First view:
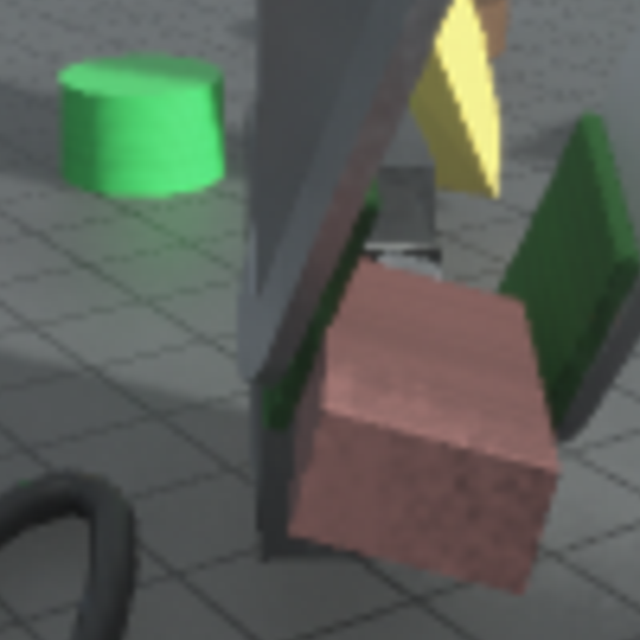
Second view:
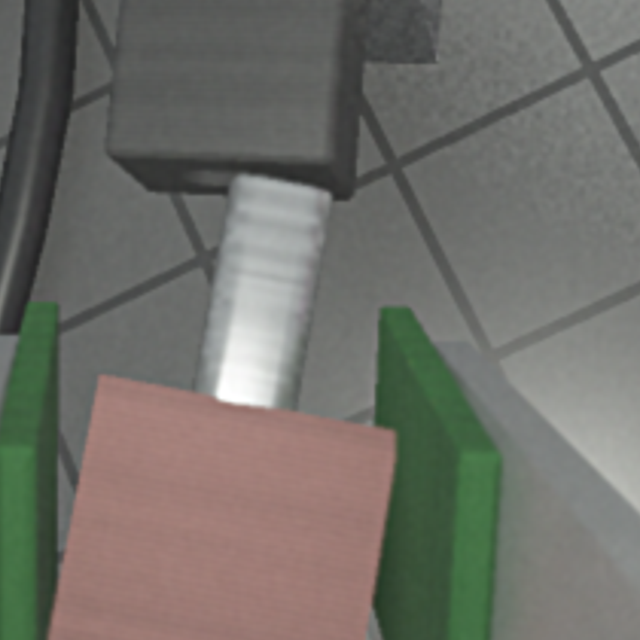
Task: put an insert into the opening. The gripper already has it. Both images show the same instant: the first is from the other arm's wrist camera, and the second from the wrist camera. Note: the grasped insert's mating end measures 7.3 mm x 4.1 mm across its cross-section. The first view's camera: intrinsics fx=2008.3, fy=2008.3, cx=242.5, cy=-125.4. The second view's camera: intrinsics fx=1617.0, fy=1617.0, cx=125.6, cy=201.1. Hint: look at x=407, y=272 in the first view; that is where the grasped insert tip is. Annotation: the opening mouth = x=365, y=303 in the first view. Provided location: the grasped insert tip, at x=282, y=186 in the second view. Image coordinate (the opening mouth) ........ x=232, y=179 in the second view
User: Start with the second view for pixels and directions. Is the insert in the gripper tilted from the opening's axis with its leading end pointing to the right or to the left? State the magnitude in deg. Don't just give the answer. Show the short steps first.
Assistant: Leading end at x=282, y=186
20 mm back along its center line: x=231, y=471
If it were straight, that would be at x=259, y=475
The difference has a component of 28.0 px to the left
At about 14.81 px/mm, that's 28.0 / 14.81 = 1.9 mm
Its rear end leans asin(1.9 / 20) = 5° that way, so its leading end points to the right
Final answer: right, 5°
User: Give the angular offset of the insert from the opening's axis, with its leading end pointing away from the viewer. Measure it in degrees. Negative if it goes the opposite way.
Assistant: -1
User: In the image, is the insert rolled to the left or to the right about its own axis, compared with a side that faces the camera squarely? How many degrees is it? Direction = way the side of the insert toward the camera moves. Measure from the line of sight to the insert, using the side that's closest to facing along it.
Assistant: right, 3°
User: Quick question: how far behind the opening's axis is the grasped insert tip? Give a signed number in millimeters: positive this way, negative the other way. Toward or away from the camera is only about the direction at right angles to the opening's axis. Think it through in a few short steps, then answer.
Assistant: The second view: leading end at x=282, y=186, opening at x=232, y=179
The first view: leading end at x=407, y=272, opening at x=365, y=303
Let g be the gap along the axis, d the offset away from the second view's camera, and s the offset to the right in the second view
s ≈ 3.6 mm
In the second view it looks 0.2 mm out along the axis: 0.98 g + 0.21 d = 0.2
In the first view it looks -1.9 mm out along the axis: 0.37 g + 0.83 d + 0.41 s = -1.9
Solving: g = 1.2 mm, d = -4.6 mm
Final answer: -4.6
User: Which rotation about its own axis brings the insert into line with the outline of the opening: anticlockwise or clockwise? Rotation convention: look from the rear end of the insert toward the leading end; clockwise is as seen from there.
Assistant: anticlockwise
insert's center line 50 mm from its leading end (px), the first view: x=422, y=481
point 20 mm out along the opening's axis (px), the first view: x=385, y=376
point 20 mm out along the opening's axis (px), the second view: x=208, y=455
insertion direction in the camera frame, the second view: [0.10, -0.98, 0.19]
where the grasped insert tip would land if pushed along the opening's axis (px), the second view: x=283, y=169
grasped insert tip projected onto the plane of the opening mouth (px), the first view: x=405, y=269
